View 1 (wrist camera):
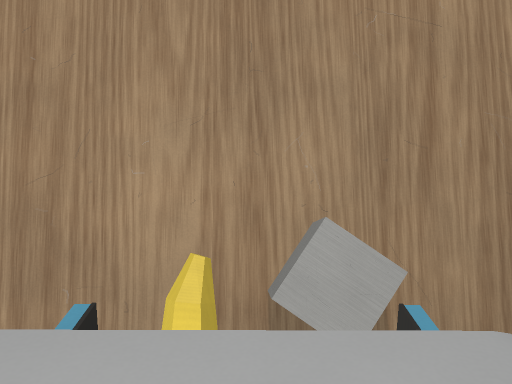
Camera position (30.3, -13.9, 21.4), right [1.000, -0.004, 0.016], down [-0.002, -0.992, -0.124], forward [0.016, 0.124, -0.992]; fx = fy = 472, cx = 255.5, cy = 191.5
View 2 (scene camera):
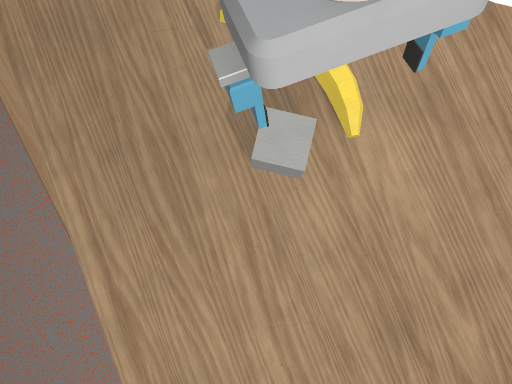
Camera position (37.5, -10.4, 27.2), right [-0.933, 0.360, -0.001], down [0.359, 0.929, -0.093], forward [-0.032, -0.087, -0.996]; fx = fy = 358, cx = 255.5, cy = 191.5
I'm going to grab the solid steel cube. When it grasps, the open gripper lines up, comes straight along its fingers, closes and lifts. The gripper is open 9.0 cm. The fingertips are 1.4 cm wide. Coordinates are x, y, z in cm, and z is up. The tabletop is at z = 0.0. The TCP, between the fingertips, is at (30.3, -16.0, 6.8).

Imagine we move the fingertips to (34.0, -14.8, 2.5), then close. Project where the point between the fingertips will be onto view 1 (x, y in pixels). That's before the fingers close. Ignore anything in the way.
(343, 273)

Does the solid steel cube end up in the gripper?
Yes.

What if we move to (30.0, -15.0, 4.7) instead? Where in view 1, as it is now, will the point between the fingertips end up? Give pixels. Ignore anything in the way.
(239, 283)

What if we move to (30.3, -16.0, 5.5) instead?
(248, 317)

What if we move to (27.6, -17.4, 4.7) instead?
(171, 357)

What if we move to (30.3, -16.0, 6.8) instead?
(249, 323)
